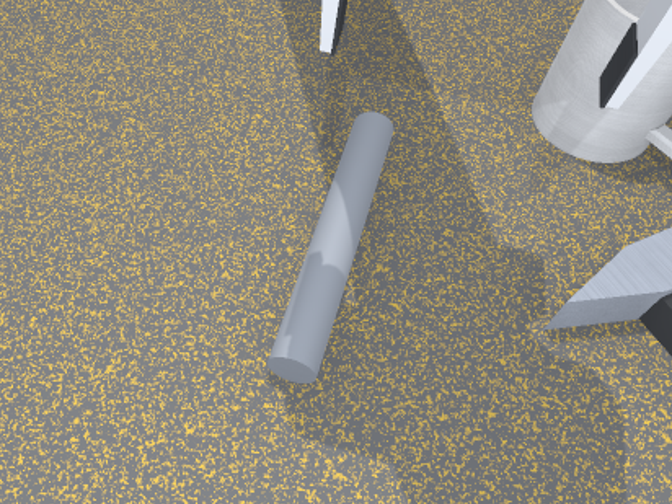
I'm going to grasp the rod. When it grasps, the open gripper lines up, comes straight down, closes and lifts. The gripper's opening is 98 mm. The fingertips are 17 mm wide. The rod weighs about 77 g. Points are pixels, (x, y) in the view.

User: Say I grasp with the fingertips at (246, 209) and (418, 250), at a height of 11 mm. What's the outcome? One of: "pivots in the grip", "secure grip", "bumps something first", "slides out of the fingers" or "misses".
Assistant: secure grip
